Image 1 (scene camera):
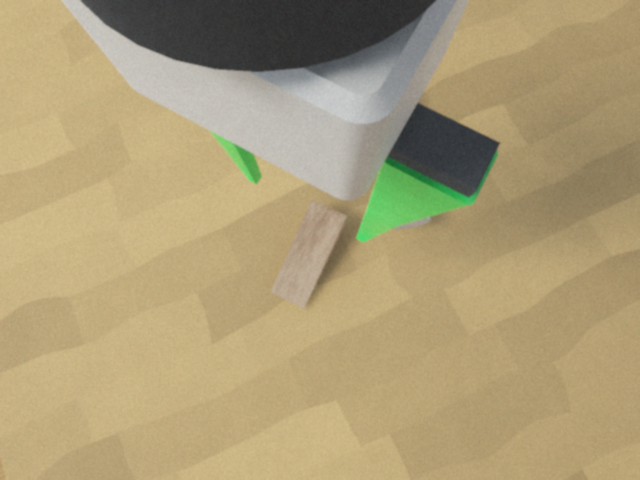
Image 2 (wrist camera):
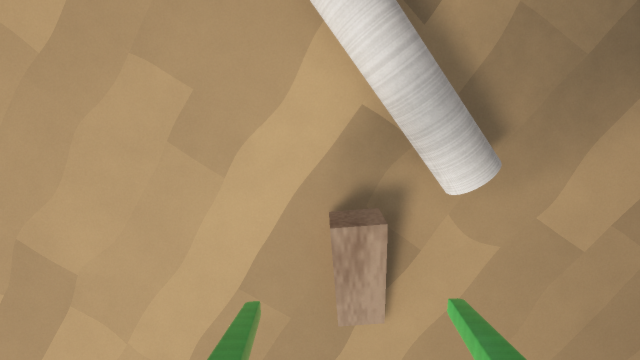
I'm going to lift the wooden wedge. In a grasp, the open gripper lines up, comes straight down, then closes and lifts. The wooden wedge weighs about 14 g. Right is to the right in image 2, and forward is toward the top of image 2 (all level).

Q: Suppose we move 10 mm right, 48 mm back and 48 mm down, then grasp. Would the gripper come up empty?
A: Yes.

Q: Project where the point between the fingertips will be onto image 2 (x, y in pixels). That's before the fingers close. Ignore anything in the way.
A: [361, 330]

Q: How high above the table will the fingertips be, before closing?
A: 10 mm
